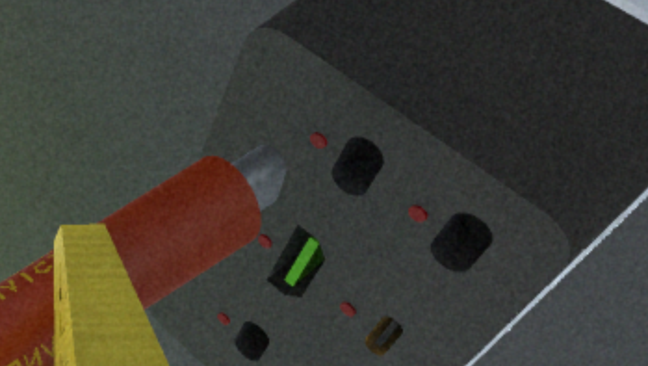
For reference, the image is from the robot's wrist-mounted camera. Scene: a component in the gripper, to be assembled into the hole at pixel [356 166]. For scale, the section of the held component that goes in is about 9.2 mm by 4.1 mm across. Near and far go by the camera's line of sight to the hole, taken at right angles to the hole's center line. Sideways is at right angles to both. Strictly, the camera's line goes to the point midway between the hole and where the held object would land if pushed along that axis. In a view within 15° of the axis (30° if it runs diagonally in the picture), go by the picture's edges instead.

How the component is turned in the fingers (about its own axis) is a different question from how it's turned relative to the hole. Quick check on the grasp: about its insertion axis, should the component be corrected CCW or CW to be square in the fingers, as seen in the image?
CW
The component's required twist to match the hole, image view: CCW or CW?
CW
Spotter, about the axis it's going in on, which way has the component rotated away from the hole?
Counterclockwise
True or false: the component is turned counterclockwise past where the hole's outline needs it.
True
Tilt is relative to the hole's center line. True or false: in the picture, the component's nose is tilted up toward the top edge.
False
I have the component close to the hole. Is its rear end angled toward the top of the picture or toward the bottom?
Top
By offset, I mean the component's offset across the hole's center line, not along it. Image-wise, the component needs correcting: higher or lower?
Lower
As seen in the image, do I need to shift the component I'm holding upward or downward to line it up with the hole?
downward
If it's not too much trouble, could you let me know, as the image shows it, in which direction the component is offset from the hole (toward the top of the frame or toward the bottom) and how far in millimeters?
Toward the top of the frame, 5.4 mm
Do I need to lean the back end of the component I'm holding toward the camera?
Yes.
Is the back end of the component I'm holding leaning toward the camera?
No.
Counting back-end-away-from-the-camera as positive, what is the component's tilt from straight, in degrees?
5.9 degrees
